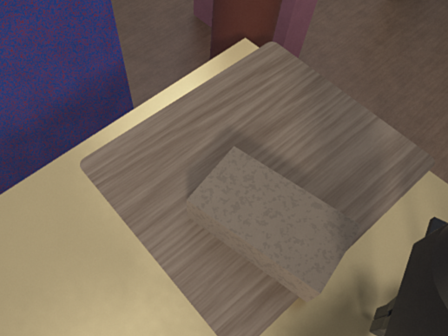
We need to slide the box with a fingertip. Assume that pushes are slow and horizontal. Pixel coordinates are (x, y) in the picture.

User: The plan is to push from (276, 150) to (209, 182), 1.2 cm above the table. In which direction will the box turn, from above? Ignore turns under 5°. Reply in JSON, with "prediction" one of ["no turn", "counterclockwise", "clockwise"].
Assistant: {"prediction": "counterclockwise"}
